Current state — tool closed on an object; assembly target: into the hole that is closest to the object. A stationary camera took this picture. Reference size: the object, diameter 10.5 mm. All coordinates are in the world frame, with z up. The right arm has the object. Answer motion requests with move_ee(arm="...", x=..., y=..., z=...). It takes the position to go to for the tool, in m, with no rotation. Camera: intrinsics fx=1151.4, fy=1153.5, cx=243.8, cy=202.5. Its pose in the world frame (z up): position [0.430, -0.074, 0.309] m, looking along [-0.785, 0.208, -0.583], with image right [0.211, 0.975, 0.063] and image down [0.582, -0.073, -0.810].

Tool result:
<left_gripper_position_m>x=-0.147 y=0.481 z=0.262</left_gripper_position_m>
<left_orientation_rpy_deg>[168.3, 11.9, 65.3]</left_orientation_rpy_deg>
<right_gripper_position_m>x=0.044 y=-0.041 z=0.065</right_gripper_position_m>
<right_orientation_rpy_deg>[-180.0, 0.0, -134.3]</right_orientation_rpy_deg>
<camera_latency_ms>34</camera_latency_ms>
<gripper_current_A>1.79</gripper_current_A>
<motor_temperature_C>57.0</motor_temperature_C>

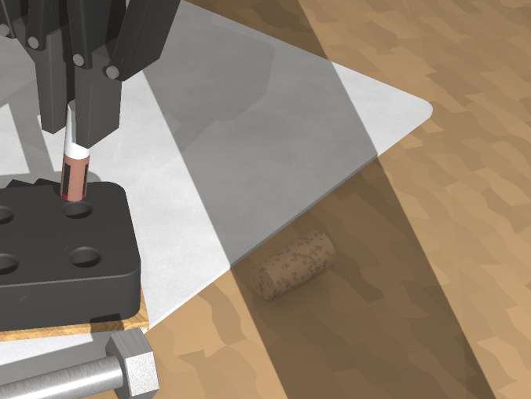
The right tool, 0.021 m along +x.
move_ee(arm="right", x=0.065, y=-0.041, z=0.065)

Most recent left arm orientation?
[168.3, 11.9, 65.3]

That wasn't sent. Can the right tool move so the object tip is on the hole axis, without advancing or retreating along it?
move_ee(arm="right", x=0.047, y=-0.039, z=0.065)
